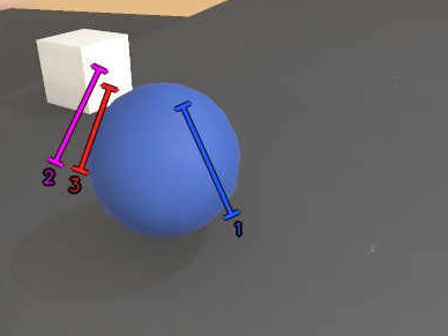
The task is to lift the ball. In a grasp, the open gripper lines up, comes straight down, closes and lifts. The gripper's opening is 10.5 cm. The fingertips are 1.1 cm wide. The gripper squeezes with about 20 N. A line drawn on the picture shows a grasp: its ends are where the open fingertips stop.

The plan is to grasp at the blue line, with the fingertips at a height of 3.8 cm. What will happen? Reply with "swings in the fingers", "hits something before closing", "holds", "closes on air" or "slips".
holds
